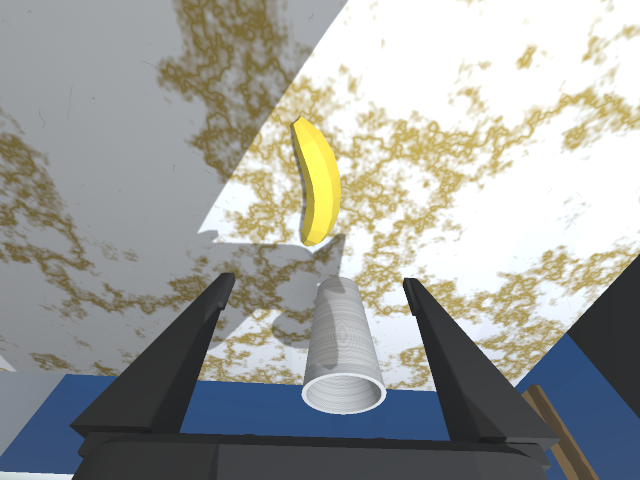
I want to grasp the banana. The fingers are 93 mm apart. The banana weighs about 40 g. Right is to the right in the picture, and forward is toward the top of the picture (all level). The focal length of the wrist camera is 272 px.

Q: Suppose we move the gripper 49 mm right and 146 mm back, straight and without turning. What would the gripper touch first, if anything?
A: The cup
